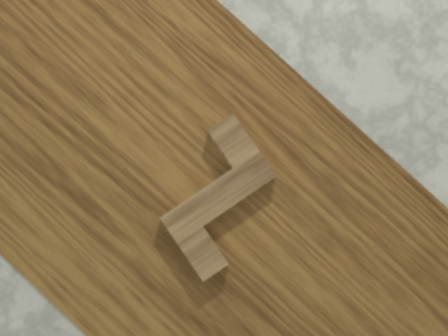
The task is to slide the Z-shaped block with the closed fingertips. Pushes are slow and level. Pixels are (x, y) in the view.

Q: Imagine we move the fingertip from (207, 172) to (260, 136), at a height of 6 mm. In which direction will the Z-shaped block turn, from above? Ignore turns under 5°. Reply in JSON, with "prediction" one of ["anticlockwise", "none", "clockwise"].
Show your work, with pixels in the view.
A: In the view, it goes mostly right.
The center of mass is at (218, 197).
The push's line passes above the center of mass.
Pushing right, above the center of mass, turns it clockwise.
Answer: {"prediction": "clockwise"}
